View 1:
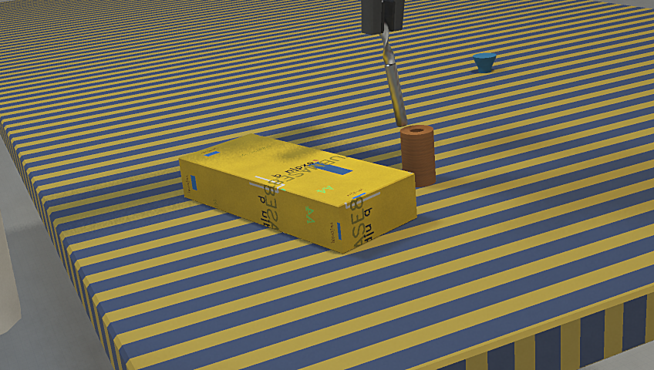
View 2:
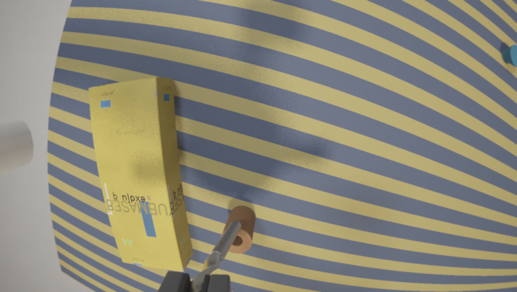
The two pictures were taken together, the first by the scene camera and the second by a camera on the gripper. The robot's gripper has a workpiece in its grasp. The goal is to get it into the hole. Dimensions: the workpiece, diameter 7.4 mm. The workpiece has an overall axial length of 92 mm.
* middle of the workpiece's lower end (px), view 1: [402, 125]
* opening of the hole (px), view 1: [416, 129]
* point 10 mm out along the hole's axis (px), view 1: [415, 114]
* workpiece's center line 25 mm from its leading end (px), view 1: [394, 88]
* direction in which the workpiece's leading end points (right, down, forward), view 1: [0.22, 0.92, 0.33]
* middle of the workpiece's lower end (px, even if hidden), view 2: [236, 225]
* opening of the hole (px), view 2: [236, 241]
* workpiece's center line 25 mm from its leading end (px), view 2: [225, 242]
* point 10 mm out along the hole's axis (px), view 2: [233, 249]
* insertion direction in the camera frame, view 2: [0.06, -0.21, 0.98]
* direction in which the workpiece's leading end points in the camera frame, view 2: [0.15, -0.11, 0.98]
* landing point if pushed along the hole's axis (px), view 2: [236, 224]
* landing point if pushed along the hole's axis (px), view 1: [402, 126]

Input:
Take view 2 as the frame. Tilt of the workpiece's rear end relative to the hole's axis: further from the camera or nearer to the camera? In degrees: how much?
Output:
3.9 deg nearer

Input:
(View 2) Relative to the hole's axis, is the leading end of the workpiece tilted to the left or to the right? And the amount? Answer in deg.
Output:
6.5 deg right

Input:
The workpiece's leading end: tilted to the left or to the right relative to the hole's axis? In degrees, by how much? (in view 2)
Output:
6.5 deg right

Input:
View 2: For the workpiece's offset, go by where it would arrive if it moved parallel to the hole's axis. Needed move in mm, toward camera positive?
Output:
-13 mm

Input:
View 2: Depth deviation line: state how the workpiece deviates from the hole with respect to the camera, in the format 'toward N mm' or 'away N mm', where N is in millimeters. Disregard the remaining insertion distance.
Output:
toward 13 mm

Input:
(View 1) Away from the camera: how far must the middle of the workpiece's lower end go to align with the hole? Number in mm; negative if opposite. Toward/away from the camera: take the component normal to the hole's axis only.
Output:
-10

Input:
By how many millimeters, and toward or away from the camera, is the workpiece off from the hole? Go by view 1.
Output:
10 mm away from the camera.
